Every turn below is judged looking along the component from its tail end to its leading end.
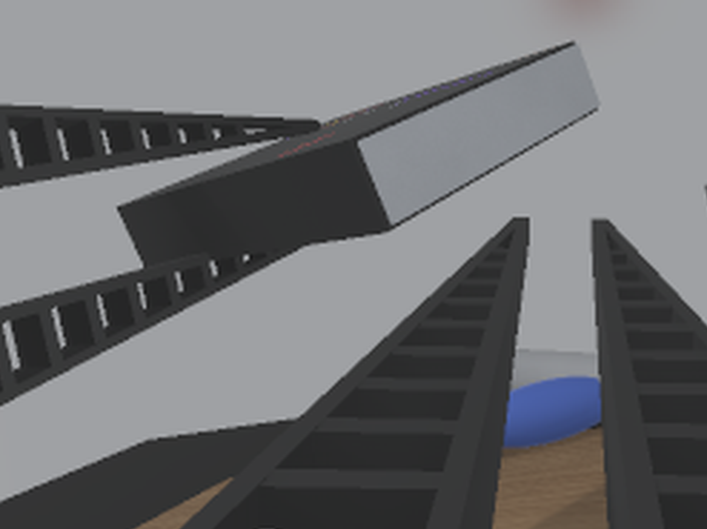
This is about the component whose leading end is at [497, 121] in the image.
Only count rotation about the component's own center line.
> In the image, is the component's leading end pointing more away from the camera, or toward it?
toward

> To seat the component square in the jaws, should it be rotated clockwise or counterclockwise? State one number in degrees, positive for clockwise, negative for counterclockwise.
-11
